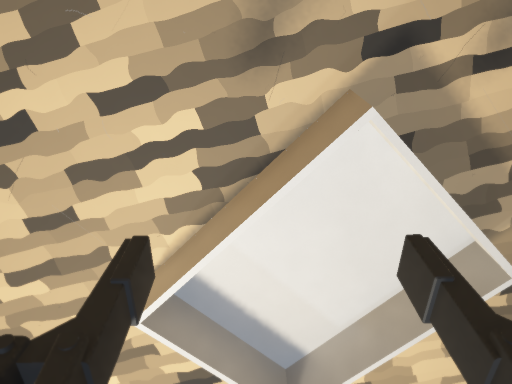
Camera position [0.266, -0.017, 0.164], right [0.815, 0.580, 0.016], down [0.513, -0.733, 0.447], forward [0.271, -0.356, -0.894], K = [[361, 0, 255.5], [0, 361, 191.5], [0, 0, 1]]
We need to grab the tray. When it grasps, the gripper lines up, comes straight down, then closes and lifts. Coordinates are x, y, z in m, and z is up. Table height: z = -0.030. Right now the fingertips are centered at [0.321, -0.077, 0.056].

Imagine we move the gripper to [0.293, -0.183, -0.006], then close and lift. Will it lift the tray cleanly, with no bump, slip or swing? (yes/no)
yes
